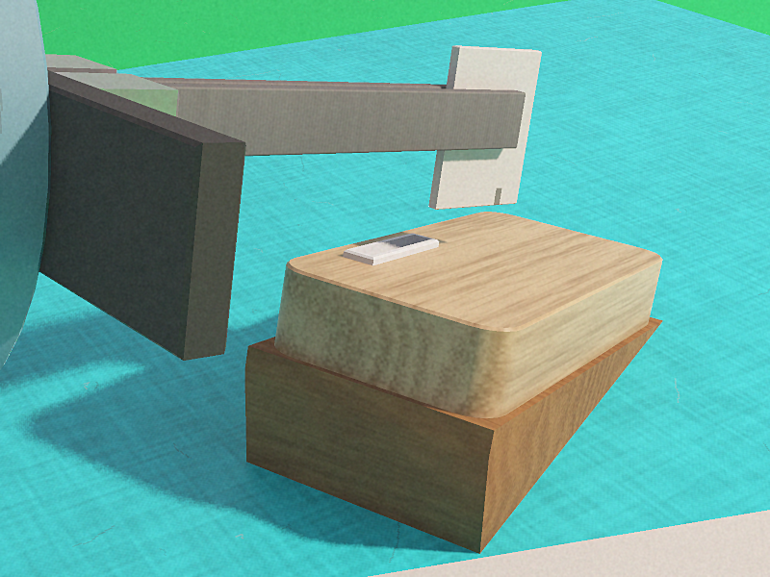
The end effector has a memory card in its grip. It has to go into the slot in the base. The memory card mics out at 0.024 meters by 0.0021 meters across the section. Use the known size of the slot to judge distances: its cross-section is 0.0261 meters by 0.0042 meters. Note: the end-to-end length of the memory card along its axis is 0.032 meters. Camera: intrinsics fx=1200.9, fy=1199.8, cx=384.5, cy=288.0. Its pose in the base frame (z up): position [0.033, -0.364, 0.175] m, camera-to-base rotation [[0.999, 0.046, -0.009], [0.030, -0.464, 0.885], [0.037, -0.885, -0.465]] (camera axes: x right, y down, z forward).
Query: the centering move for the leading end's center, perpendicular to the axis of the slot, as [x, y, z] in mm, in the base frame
[-14.8, -5.0, 2.9]
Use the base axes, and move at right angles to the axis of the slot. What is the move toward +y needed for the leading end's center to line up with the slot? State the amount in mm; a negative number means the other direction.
-5.0
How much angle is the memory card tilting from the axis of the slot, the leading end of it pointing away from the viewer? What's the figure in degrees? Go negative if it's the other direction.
+2
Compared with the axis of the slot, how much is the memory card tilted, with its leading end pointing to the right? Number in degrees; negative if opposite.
+1
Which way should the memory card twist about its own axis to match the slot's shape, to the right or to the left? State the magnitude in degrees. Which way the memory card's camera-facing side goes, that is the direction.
right, 19°
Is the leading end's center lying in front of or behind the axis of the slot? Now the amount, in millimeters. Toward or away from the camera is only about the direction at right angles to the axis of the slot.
behind, 6.4 mm
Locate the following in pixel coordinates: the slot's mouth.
(393, 244)
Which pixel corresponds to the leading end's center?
(473, 205)
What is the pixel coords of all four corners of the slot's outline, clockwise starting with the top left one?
(353, 250), (414, 234), (431, 239), (371, 255)
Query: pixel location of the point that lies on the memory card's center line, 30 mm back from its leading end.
(496, 58)
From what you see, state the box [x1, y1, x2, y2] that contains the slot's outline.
[353, 234, 431, 255]
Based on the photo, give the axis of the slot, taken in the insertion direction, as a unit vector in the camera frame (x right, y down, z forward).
[-0.16, 0.95, 0.26]
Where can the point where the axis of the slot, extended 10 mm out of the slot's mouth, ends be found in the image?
(401, 196)
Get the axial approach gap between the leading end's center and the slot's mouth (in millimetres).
9.5 mm
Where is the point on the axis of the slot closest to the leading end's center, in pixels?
(401, 198)
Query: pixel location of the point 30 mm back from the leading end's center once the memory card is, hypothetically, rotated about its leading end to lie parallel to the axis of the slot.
(500, 58)
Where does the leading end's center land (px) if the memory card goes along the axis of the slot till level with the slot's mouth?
(465, 249)
